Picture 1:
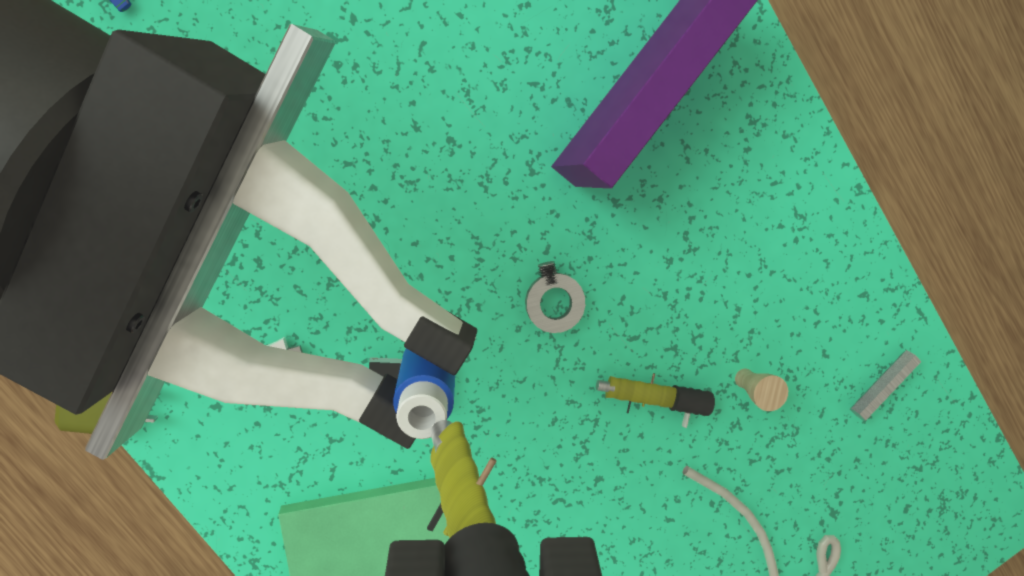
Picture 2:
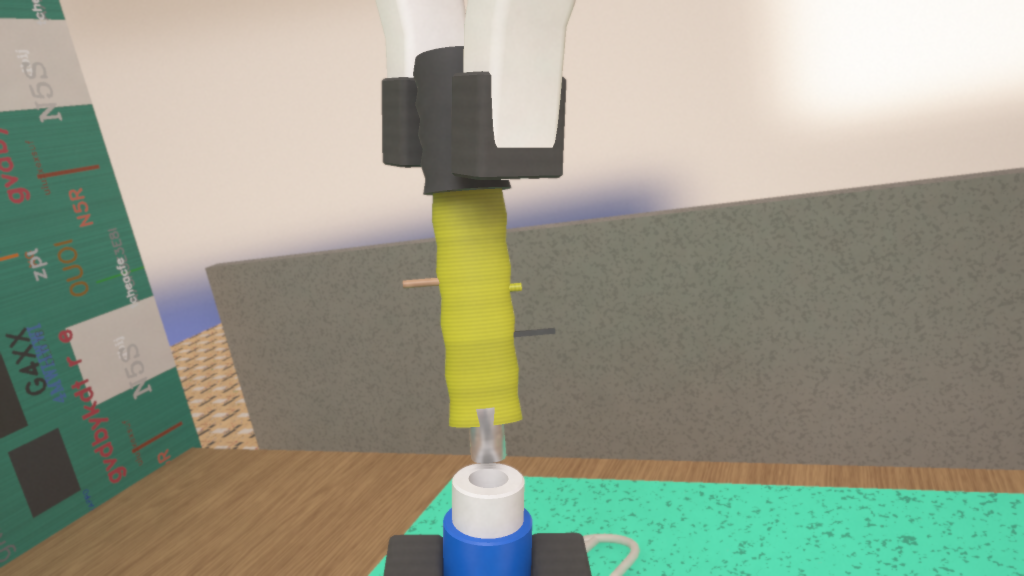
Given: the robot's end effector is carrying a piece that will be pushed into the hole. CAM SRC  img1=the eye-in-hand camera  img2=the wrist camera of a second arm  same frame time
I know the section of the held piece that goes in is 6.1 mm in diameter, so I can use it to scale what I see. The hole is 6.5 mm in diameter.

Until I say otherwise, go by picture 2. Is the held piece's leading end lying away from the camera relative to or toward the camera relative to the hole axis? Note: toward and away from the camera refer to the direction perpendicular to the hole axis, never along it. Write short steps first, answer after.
Picture 2: leading end at [488, 458], hole at [488, 478]
Picture 1: leading end at [443, 430], hole at [421, 417]
Let g be the gap along the axis, d the offset away from picture 2's camera, and s the offset to the right in picture 2
s ≈ 0.0 mm
In picture 2 it looks 3.4 mm out along the axis: 0.88 g + 0.47 d = 3.4
In picture 1 it looks 5.4 mm across the axis (right is positive): 0.92 d - 0.4 s = 5.4
Solving: g = 0.7 mm, d = 5.9 mm
So: away
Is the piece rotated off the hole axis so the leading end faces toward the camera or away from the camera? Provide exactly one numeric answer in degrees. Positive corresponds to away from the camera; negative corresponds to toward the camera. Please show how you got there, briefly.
If it were straight, the piece would be seen about 64° from end-on
It's seen about 73° from end-on
Its back end leans 73 - 64 = 9° away from the camera, so its leading end points toward the camera
So: -9
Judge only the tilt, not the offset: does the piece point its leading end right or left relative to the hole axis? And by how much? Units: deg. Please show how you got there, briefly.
Leading end at [488, 458]
50 mm back along its center line: [465, 165]
If it were straight, that would be at [492, 163]
The difference has a component of 28.5 px left
At about 6.2 px/mm, that's 28.5 / 6.2 = 4.6 mm
Its back end leans asin(4.6 / 50) = 5° that way, so its leading end points right
So: right, 5°
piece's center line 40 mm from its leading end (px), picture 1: [473, 537]
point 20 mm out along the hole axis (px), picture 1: [415, 464]
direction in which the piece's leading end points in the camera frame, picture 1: [-0.23, -0.32, 0.92]
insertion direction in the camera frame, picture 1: [-0.05, -0.32, 0.94]
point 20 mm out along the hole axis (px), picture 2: [490, 362]
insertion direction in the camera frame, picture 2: [-0.02, 0.97, 0.23]
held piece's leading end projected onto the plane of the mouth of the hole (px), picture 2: [488, 461]
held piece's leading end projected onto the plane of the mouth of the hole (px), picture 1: [443, 429]
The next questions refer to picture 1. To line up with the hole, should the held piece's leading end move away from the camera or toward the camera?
toward
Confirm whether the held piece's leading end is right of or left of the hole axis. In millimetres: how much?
right, 5.4 mm
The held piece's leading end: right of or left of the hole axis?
right
